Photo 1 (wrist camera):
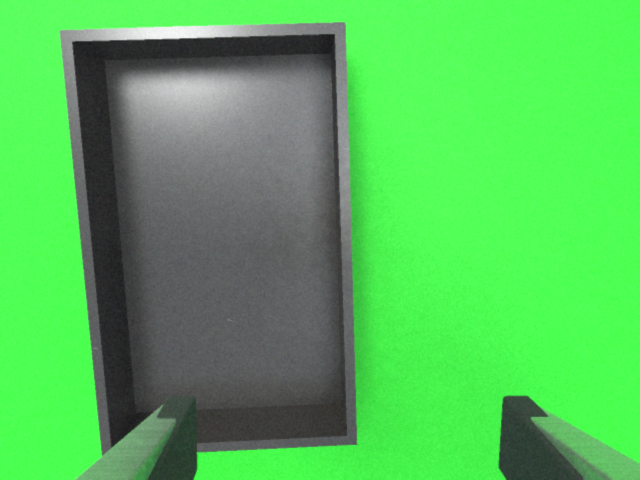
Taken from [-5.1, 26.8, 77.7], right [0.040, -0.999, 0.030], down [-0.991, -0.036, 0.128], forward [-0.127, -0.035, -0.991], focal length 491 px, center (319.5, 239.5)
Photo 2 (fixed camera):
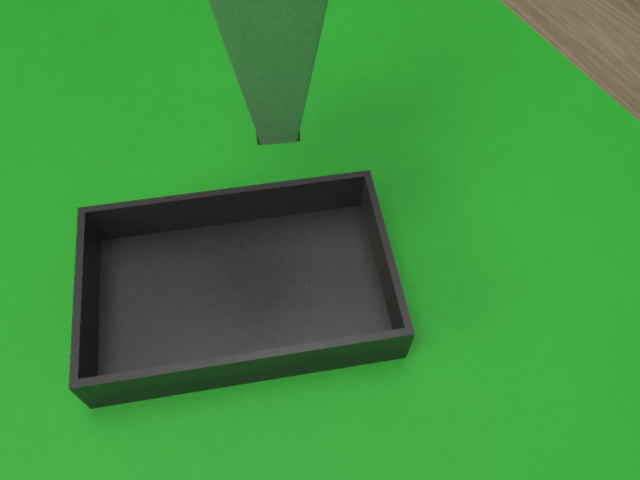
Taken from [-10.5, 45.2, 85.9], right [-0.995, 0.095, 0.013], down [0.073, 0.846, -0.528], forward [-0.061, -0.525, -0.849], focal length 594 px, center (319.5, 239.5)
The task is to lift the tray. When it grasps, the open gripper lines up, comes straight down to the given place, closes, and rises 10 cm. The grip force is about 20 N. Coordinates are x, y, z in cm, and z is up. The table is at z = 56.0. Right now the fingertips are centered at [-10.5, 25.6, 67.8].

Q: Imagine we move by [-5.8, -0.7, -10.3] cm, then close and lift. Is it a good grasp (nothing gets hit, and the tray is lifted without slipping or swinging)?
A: No.
